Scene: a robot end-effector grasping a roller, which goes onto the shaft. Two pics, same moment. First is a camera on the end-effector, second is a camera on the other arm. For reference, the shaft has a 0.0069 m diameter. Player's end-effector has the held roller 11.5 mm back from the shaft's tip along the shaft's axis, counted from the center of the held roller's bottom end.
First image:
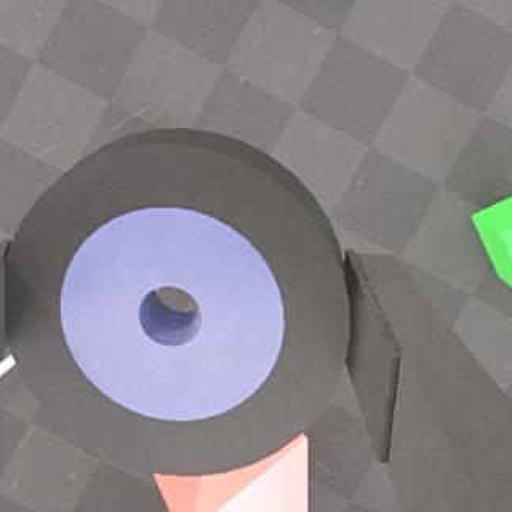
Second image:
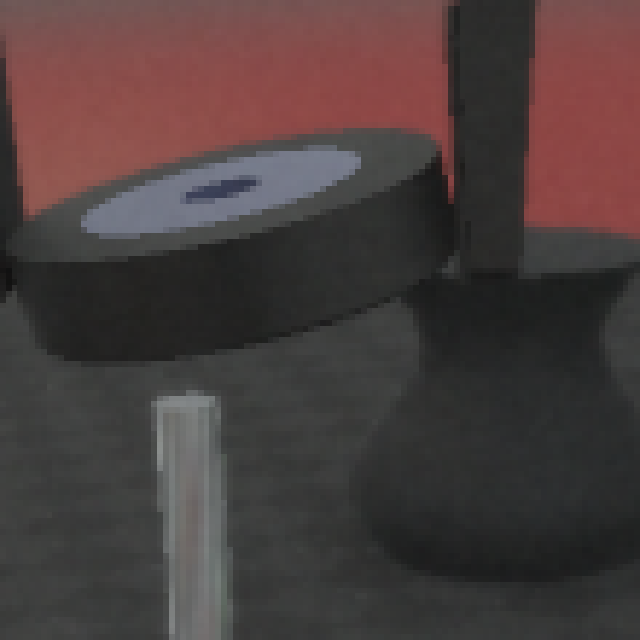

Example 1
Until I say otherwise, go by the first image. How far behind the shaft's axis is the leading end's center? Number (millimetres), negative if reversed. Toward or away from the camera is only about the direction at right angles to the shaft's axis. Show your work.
The first image: leading end at x=182, y=284, shaft at x=141, y=277
The second image: leading end at x=244, y=287, shaft at x=186, y=401
Let g be the gap along the axis, d the offset away from the first image's camera, and s the offset to the right in the first image
s ≈ 6.3 mm
In the first image it looks 0.0 mm out along the axis: 0.3 g + 0.95 d - 0.08 s = 0.0
In the second image it looks 11.6 mm out along the axis: 0.97 g - 0.23 d - 0.05 s = 11.6
Solving: g = 11.5 mm, d = -3.1 mm
Answer: -3.1
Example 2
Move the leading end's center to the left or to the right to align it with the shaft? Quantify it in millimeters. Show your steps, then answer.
Leading end at x=182, y=284, shaft at x=141, y=277
Gap along the axis ≈ 11.5 mm
Pushed straight on, it lands at x=183, y=261
Its miss has a component of 40.2 px to the right
Scale that way ≈ 6.34 px/mm
Offset = 40.2 / 6.34 = 6.3 mm
Answer: 6.3 mm left
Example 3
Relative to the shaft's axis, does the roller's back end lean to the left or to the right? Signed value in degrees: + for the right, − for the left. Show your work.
Leading end at x=182, y=284
10 mm back along its center line: x=170, y=314
If it were straight, that would be at x=182, y=308
The difference has a component of 11.4 px to the left
At about 7.63 px/mm, that's 11.4 / 7.63 = 1.5 mm
Its back end leans asin(1.5 / 10) = 9° that way, so its leading end points to the right
Answer: -9
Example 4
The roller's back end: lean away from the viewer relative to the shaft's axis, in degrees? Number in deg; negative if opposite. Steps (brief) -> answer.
Leading end at x=182, y=284
10 mm back along its center line: x=170, y=314
If it were straight, that would be at x=182, y=308
The difference has a component of 7.2 px away from the viewer
At about 7.41 px/mm, that's 7.2 / 7.41 = 1.0 mm
Its back end leans asin(1.0 / 10) = 6° that way, so its leading end points toward the viewer
Answer: 6
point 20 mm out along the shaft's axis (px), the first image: x=133, y=323
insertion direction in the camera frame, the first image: [-0.01, -0.10, 1.00]
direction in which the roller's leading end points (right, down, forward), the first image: [0.15, -0.18, 0.97]
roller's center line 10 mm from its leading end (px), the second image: x=222, y=196
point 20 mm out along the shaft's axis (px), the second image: x=172, y=213
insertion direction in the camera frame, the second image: [0.09, 0.93, 0.34]
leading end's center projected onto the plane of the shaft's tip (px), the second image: x=251, y=393
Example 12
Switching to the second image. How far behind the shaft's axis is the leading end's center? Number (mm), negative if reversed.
1.9
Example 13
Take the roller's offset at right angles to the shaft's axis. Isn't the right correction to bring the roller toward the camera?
Yes
